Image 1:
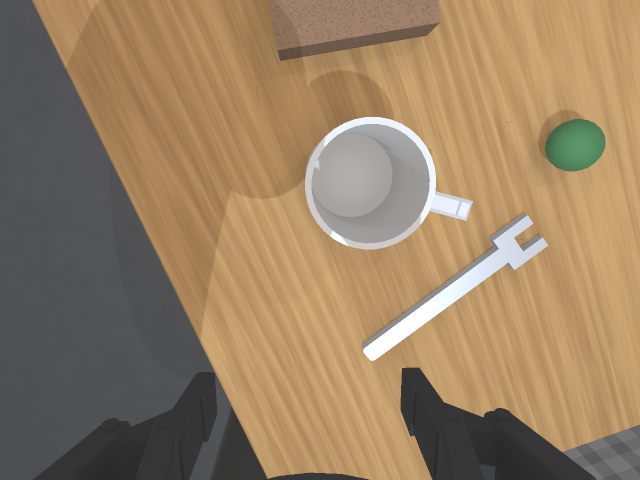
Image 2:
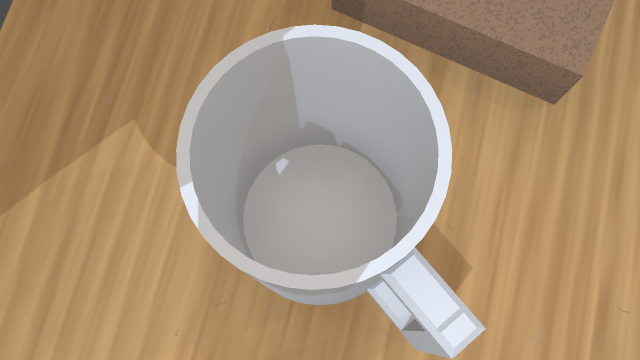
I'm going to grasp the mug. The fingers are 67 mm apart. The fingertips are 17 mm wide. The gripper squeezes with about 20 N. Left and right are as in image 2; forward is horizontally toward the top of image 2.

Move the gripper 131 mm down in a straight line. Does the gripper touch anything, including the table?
No
